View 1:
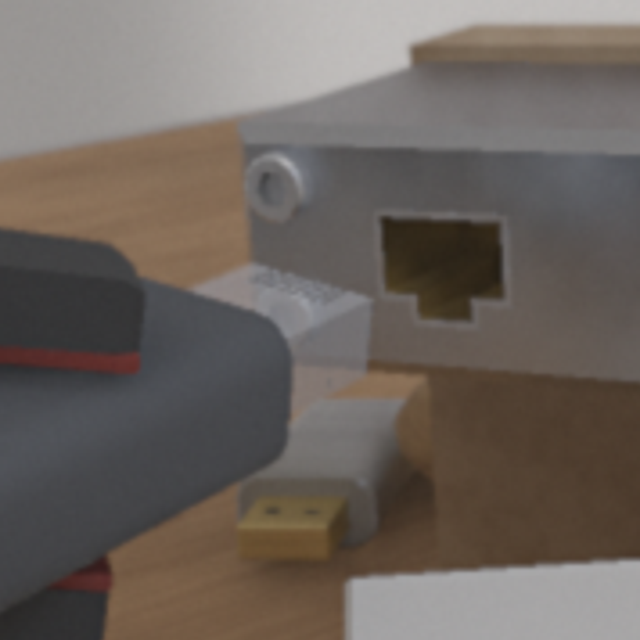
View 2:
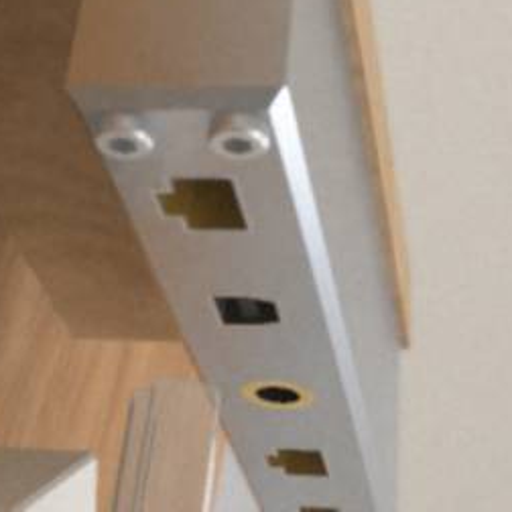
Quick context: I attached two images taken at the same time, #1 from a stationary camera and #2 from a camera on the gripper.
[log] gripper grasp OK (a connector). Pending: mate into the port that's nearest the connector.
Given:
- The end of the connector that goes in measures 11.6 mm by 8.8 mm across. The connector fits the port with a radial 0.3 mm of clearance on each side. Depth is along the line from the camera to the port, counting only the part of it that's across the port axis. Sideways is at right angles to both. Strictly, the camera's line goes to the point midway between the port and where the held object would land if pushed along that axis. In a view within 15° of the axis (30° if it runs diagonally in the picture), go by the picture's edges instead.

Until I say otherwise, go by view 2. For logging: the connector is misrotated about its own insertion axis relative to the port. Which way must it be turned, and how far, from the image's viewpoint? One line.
counterclockwise 10 degrees
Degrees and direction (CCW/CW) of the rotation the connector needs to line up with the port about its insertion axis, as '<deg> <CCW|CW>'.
10 CCW
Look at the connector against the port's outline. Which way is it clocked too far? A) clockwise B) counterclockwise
A
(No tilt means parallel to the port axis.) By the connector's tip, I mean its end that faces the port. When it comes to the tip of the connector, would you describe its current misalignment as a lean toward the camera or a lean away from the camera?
Away
